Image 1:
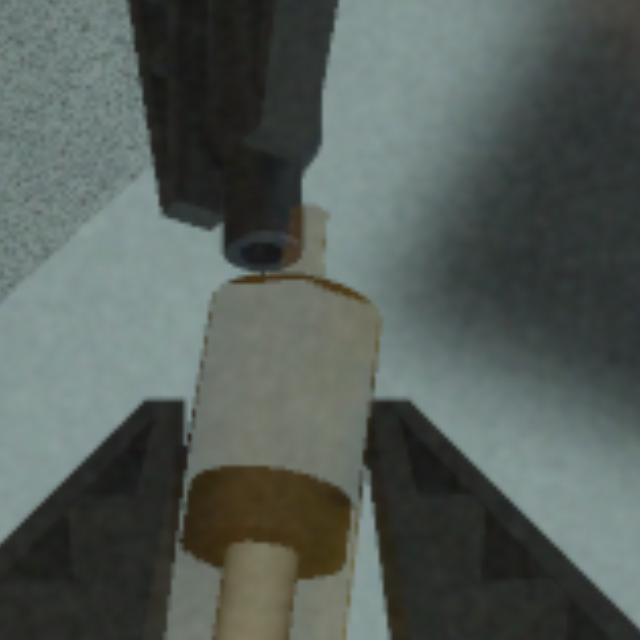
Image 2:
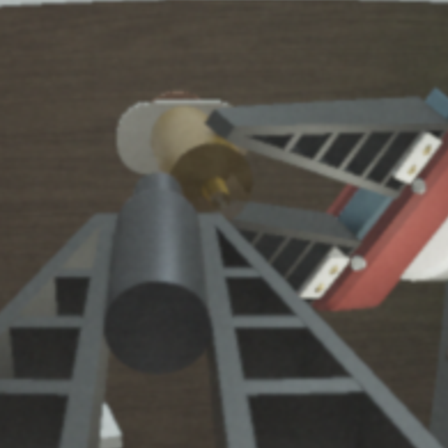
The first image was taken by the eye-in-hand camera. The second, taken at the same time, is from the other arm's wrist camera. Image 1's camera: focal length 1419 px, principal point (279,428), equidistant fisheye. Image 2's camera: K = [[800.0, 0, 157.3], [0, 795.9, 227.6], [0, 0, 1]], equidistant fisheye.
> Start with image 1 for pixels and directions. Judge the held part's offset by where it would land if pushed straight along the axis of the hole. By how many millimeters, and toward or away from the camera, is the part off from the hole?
11 mm toward the camera.
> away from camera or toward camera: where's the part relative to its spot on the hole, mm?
toward camera, 11 mm
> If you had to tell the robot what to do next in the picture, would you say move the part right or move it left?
I'd say move it left.
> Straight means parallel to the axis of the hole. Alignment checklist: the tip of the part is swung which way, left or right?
right
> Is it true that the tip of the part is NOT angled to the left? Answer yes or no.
yes
